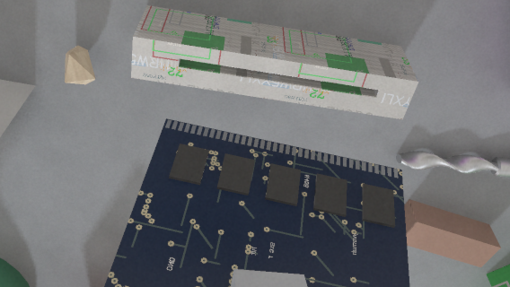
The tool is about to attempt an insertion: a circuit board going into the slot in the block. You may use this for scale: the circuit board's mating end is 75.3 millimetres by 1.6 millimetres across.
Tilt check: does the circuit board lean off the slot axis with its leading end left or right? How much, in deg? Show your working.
Leading end at [282, 145]
30 mm back along its center line: [271, 224]
If it were straight, that would be at [286, 212]
The difference has a component of 16.3 px left
At about 3.7 px/mm, that's 16.3 / 3.7 = 4.4 mm
Its back end leans asin(4.4 / 30) = 8° that way, so its leading end points right
Answer: right, 8°
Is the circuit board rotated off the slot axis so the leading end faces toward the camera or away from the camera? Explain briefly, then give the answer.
Leading end at [282, 145]
30 mm back along its center line: [271, 224]
If it were straight, that would be at [286, 212]
The difference has a component of 13.2 px away from the camera
At about 2.64 px/mm, that's 13.2 / 2.64 = 5.0 mm
Its back end leans asin(5.0 / 30) = 10° that way, so its leading end points toward the camera
Answer: toward
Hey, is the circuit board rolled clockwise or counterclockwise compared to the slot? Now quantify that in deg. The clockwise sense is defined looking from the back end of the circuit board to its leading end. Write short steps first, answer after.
Across its leading end, its midline runs from [171, 120] to [395, 169]
Matched to the slot, that would run from [171, 120] to [395, 169]
So it's rolled about 0°
Answer: 0°
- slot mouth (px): [279, 78]
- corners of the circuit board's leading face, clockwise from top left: [171, 119], [396, 168], [394, 171], [171, 122]
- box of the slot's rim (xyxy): [178, 59, 378, 97]
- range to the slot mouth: 19.9 cm
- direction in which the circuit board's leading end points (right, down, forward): [0.18, -0.72, 0.67]
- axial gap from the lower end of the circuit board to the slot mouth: 42.2 mm
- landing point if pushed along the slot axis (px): [278, 78]
